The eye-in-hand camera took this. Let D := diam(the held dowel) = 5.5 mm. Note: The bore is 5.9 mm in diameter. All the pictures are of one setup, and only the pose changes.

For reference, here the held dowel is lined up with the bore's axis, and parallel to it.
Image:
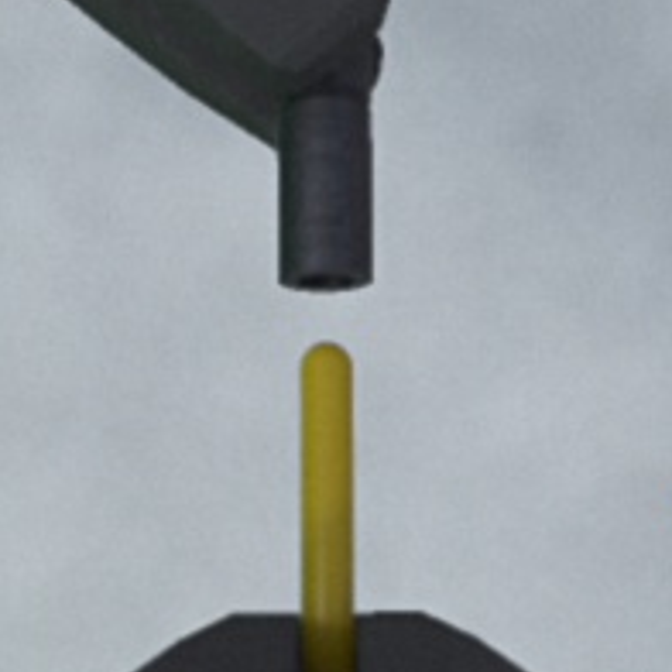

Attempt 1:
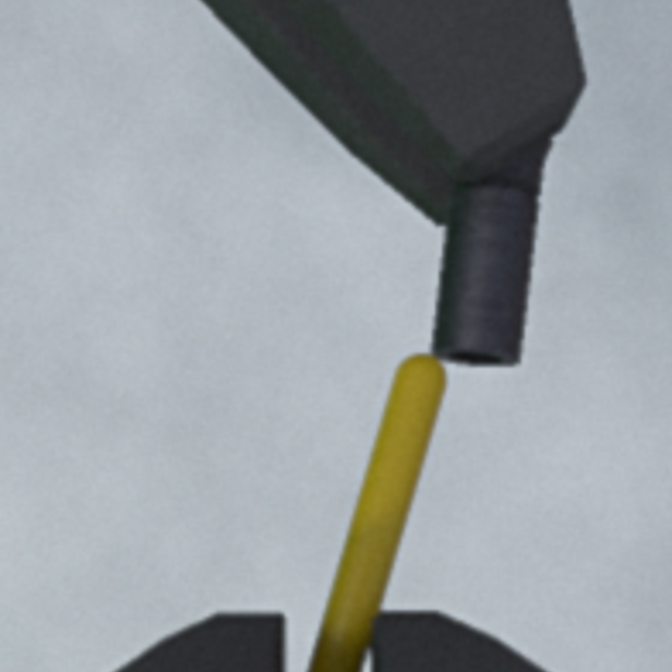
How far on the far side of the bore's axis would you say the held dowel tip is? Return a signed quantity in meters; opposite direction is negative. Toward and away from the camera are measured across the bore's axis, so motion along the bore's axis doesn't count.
-0.0075
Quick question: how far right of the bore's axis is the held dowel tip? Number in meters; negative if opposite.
-0.0048
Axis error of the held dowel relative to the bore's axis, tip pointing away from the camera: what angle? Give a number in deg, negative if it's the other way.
1.1
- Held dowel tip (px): [428, 354]
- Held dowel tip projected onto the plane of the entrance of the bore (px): [429, 338]
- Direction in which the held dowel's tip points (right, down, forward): [0.28, -0.96, 0.00]

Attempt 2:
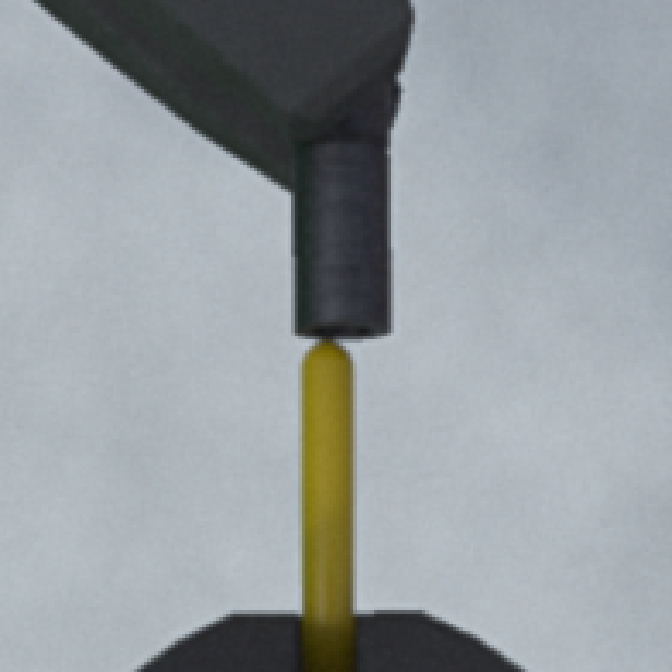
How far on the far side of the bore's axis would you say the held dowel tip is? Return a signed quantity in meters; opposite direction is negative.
0.0041
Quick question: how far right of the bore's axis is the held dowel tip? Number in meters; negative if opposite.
-0.0015
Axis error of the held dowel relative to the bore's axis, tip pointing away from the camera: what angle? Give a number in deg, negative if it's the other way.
0.0
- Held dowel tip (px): [327, 341]
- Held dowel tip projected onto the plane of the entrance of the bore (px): [327, 340]
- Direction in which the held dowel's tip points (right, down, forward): [0.00, -1.00, 0.00]

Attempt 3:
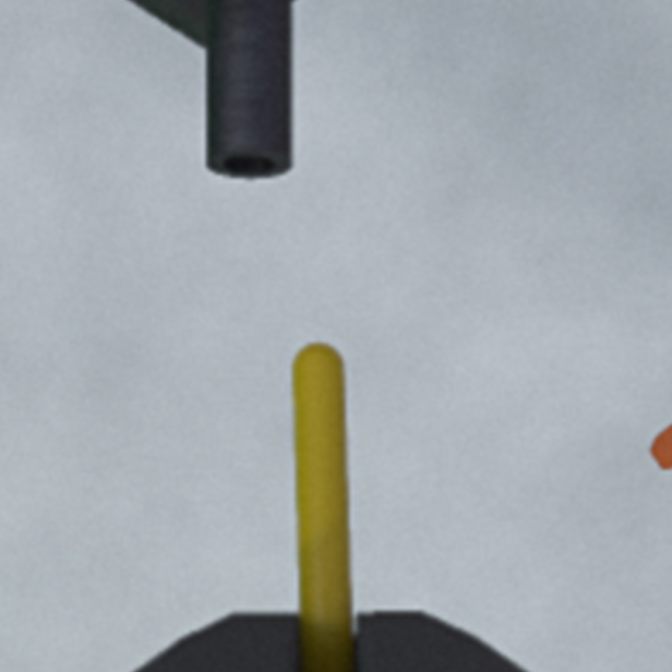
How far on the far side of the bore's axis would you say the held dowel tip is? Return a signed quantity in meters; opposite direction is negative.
-0.0089
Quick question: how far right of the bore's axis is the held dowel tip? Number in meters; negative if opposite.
0.0071
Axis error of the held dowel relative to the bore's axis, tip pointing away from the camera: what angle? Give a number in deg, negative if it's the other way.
2.4
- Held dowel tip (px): [317, 343]
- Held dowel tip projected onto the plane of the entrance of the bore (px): [317, 135]
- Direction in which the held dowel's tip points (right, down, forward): [-0.03, -1.00, 0.04]

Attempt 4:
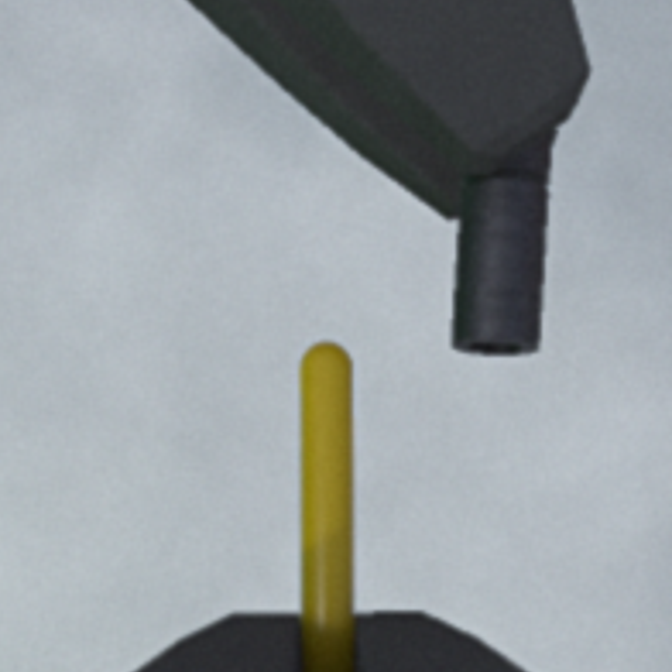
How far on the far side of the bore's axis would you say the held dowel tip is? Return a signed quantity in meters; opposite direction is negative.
-0.0106
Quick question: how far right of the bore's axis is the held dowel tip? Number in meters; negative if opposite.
-0.0174
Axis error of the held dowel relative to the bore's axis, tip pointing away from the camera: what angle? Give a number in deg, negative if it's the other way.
-0.5
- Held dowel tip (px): [326, 341]
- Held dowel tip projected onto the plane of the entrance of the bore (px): [327, 319]
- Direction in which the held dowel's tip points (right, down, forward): [-0.01, -1.00, 0.00]

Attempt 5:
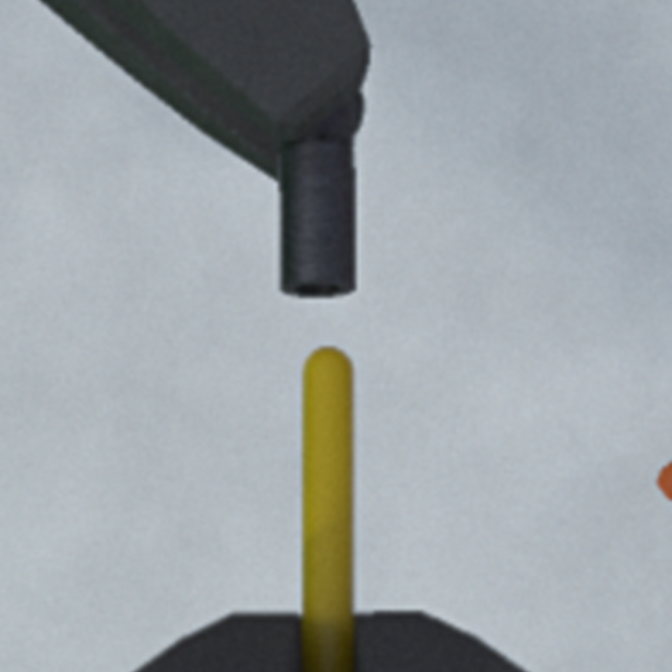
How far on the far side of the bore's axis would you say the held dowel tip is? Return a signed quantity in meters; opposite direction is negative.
-0.0250
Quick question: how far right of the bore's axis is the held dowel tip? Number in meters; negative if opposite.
0.0011
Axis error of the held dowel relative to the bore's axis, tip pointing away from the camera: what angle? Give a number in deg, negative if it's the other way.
8.5
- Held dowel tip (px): [328, 347]
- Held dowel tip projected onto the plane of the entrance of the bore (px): [327, 232]
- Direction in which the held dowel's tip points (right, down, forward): [0.00, -0.99, 0.14]

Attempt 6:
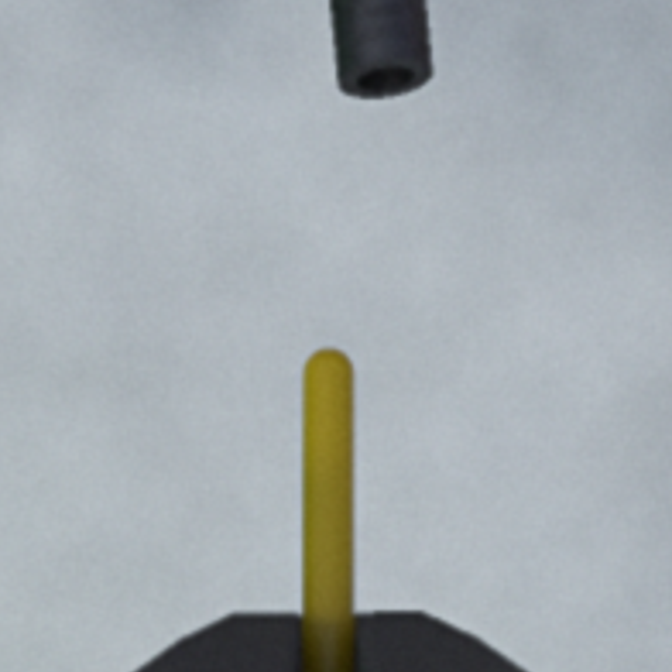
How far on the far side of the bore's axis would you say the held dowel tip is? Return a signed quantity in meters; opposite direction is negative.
0.0058
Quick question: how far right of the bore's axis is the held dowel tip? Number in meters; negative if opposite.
-0.0084
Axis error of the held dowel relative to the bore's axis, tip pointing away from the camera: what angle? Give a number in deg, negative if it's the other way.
10.0
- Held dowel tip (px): [328, 349]
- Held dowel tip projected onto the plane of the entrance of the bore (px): [305, 112]
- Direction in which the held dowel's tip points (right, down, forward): [0.00, -0.99, 0.17]

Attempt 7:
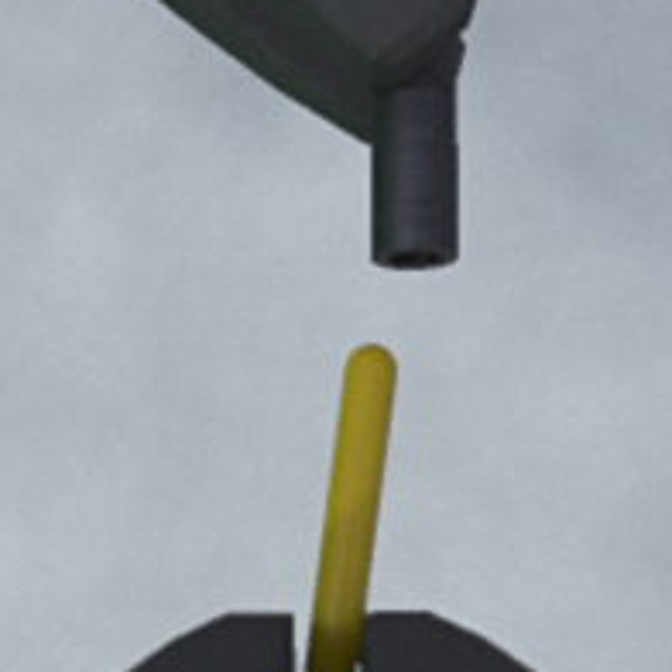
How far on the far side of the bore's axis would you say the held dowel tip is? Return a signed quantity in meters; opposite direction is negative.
-0.0105
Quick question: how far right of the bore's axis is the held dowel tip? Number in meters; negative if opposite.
-0.0042
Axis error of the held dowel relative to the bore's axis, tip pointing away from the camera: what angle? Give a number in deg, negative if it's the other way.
-0.6
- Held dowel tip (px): [374, 344]
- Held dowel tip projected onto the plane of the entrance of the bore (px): [373, 230]
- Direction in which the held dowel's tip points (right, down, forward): [0.13, -0.99, 0.00]
